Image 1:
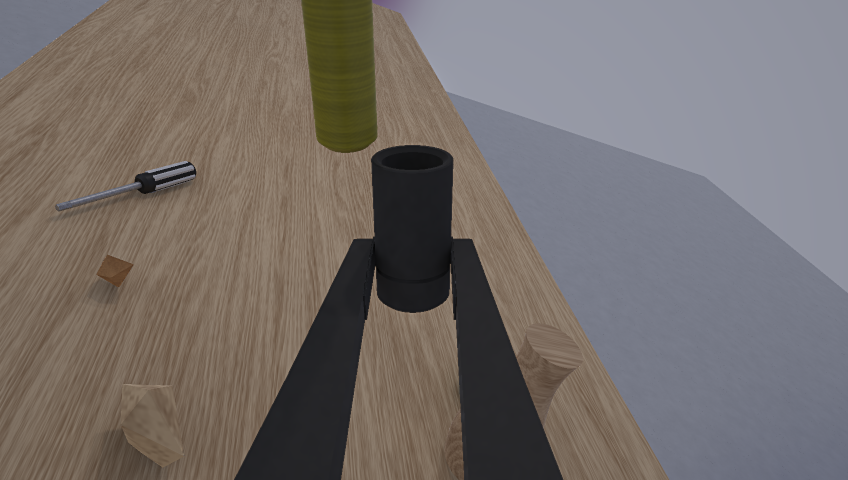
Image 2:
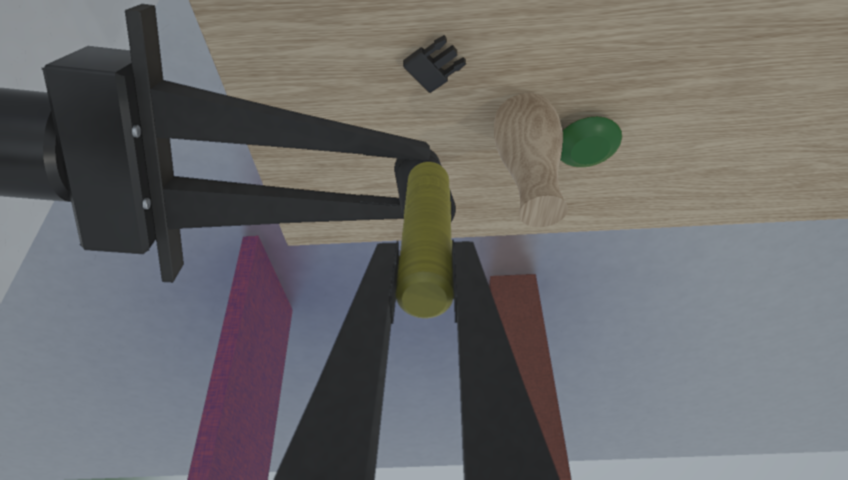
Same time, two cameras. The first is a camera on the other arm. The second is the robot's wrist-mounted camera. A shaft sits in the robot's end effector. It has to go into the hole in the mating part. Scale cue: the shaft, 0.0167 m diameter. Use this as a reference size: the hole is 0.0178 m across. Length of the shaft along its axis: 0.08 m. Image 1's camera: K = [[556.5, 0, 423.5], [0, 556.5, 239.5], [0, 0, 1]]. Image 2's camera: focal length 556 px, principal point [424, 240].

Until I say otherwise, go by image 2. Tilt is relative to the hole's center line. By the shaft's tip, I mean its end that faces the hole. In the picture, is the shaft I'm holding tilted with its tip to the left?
No
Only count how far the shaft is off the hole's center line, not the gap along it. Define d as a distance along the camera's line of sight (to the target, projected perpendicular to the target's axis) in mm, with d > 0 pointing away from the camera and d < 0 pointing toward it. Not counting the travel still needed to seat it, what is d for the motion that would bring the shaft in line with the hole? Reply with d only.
18
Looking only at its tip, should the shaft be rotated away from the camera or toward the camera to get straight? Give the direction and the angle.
Toward the camera, 3°
